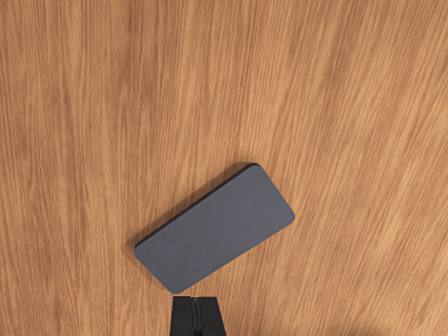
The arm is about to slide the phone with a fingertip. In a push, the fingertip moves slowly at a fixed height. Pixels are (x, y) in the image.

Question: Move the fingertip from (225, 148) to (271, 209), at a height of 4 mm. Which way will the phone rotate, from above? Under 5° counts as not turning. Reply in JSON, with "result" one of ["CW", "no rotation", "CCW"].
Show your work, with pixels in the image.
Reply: In the image, it goes mostly down.
The center of mass is at (211, 233).
The push's line passes right of the center of mass.
Pushing down, right of the center of mass, turns it clockwise.
Answer: {"result": "CW"}
